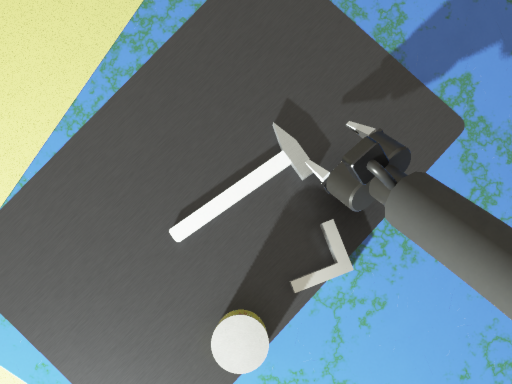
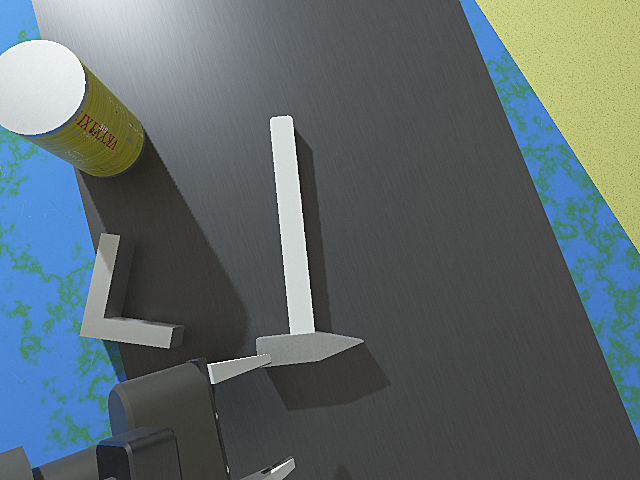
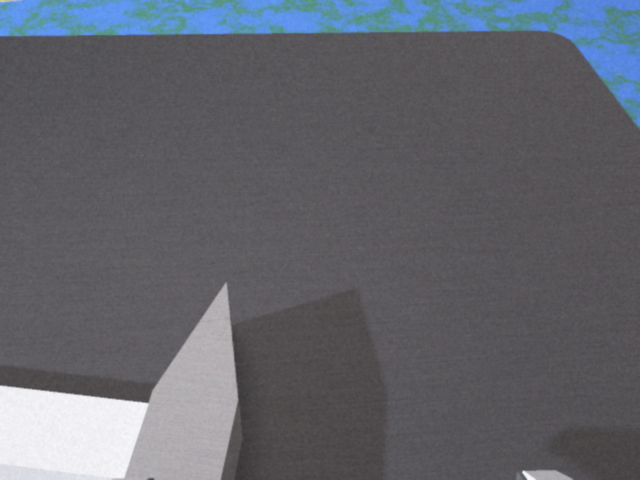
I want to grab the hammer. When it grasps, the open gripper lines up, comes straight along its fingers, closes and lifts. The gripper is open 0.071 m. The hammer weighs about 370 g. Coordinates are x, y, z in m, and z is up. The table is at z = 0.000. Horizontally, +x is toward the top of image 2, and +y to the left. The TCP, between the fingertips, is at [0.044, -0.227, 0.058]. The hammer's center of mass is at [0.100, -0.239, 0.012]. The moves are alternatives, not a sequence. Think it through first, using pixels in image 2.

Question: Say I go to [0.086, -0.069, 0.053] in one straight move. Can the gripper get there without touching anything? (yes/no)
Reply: Path of the gripper's tip: [280, 409] to [85, 353]
Height above the table: 0.058 m to 0.053 m
Nothing is in the way.
Answer: yes

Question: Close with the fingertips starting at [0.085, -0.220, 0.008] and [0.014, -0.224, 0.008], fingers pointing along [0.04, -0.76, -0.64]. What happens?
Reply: Open fingertips: [279, 348] and [282, 431]
Their height above the table: 0.008 m
Way in: a finger hits the hammer at [256, 344].
Answer: A finger hits the hammer on the way in.

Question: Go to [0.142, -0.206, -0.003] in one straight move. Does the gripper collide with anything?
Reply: Path of the gripper's tip: [280, 409] to [266, 285]
Height above the table: 0.058 m to -0.003 m
After 0.076 m, a finger hits the hammer at [281, 364].
Answer: Yes

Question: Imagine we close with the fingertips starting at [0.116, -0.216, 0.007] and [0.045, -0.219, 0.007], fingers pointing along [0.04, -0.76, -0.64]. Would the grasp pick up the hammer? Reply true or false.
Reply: Open fingertips: [274, 312] and [277, 393]
Their height above the table: 0.007 m
Way in: clear.
The fingers overlap it by 0.021 m from their tips.
Width at the pads: 0.024 m
Once gripped, the pads press on it head-on.
Weight: about 370 g
Center of mass: [299, 330]
The pads can hold that.
Answer: true

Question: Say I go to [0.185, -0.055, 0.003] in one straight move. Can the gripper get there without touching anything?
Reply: Path of the gripper's tip: [280, 409] to [107, 239]
Height above the table: 0.058 m to 0.003 m
After 0.130 m, a finger hits the L-shaped solid steel piece at [169, 348].
Answer: No.

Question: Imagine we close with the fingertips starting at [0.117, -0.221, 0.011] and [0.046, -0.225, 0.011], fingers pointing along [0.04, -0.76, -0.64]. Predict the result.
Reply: Open fingertips: [279, 312] and [283, 393]
Their height above the table: 0.011 m
Way in: clear.
The fingers overlap it by 0.023 m from their tips.
Width at the pads: 0.025 m
Once gripped, the pads press on it head-on.
Weight: about 370 g
Center of mass: [299, 330]
The pads can hold that.
Answer: It's held firmly, and lifts cleanly.
